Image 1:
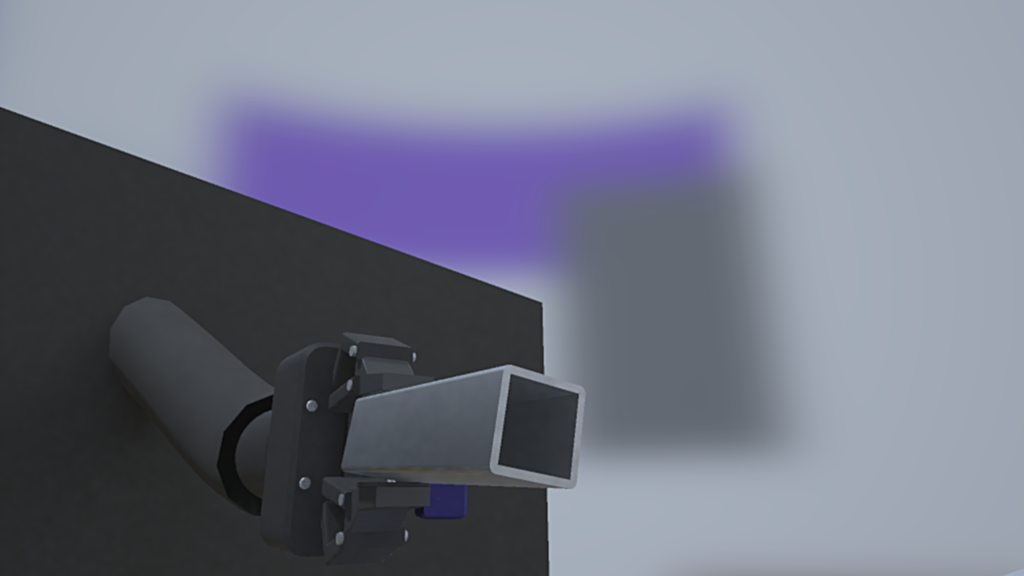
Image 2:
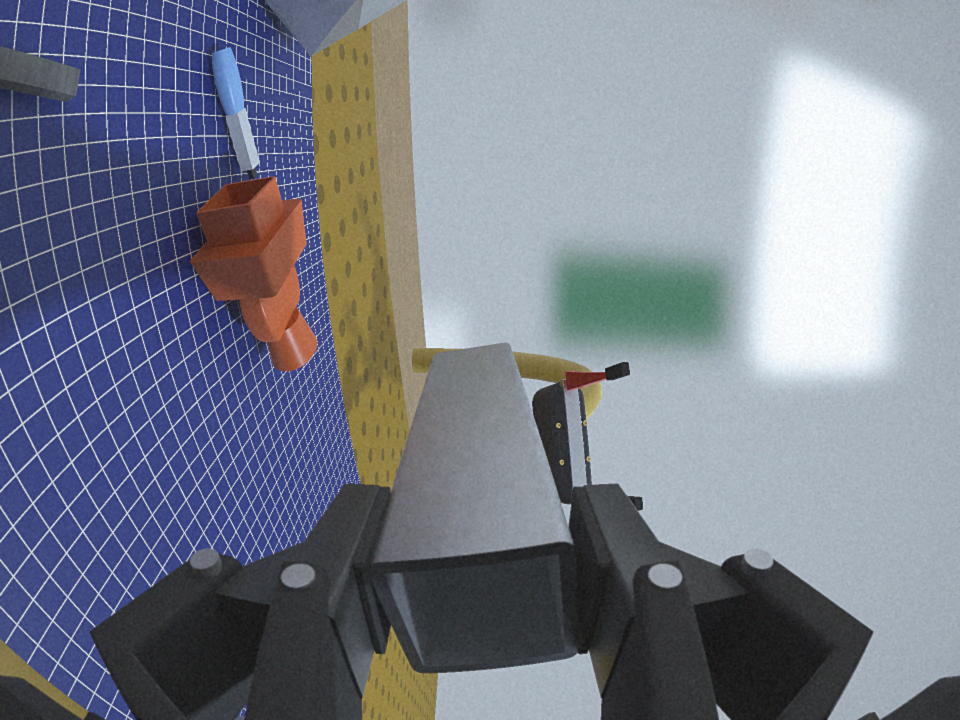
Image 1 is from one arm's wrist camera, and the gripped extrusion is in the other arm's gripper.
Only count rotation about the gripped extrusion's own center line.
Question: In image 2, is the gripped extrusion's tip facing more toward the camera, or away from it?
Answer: away
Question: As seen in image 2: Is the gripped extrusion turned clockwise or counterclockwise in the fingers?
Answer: counterclockwise
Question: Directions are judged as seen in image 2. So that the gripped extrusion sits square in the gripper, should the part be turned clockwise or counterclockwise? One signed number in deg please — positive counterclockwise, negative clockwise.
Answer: -9
